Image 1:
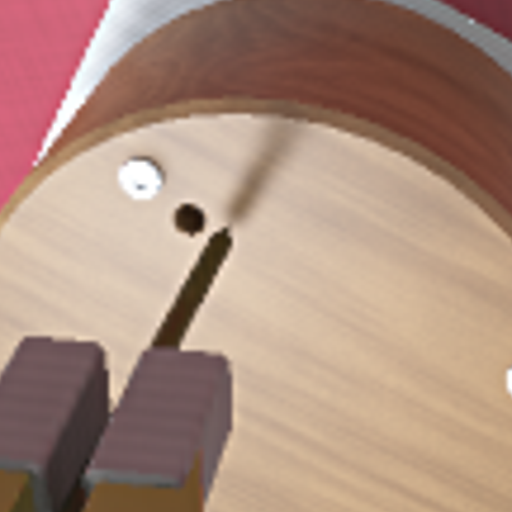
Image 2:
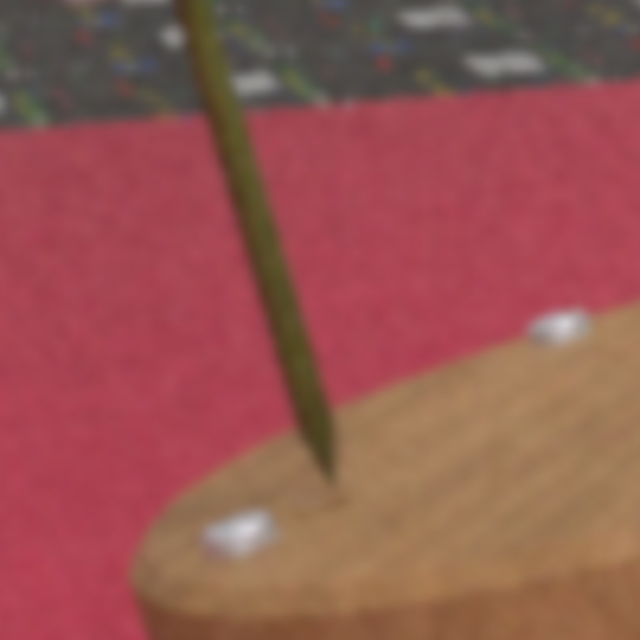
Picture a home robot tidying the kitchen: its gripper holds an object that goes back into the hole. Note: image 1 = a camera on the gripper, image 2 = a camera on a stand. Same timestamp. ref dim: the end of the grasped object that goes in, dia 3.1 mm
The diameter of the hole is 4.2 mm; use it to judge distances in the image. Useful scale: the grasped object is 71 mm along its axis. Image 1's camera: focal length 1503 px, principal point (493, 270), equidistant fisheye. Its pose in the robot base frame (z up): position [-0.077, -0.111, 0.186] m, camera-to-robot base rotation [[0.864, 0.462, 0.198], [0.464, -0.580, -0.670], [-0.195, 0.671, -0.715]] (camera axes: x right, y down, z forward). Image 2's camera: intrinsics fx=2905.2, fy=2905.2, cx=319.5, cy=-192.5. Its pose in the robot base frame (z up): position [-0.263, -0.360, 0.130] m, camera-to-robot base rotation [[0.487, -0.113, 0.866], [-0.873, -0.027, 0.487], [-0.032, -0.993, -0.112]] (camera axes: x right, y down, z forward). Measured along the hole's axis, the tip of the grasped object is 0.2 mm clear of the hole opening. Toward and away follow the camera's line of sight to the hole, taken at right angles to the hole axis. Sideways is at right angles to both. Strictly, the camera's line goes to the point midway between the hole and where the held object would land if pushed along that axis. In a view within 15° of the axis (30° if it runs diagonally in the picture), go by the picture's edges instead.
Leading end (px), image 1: (228, 227)
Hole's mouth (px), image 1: (189, 219)
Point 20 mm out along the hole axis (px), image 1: (151, 295)
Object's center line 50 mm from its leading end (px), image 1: (109, 449)
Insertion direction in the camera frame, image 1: [0.05, -0.48, 0.88]
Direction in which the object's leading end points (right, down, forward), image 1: [0.09, -0.47, 0.88]
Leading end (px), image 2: (334, 487)
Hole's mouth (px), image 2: (323, 506)
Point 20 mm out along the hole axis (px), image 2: (250, 254)
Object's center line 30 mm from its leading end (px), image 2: (225, 119)
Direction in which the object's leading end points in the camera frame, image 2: [0.28, 0.96, 0.01]
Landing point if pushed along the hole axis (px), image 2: (335, 489)
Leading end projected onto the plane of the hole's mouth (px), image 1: (229, 226)

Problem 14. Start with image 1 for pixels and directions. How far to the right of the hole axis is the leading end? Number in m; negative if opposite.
+0.0050

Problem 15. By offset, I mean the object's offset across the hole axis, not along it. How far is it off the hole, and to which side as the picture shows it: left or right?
5.0 mm to the right
